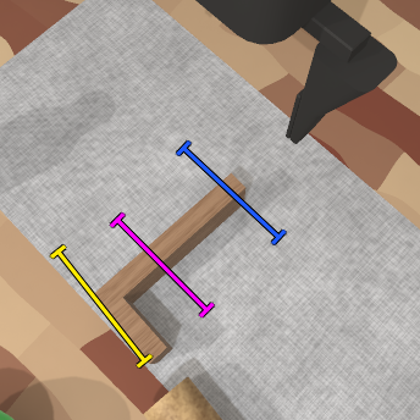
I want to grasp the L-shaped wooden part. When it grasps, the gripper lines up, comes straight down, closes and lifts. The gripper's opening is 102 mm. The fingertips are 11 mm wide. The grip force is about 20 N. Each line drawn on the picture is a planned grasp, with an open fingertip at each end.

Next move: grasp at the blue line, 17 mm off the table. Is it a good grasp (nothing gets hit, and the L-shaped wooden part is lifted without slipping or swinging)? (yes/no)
yes
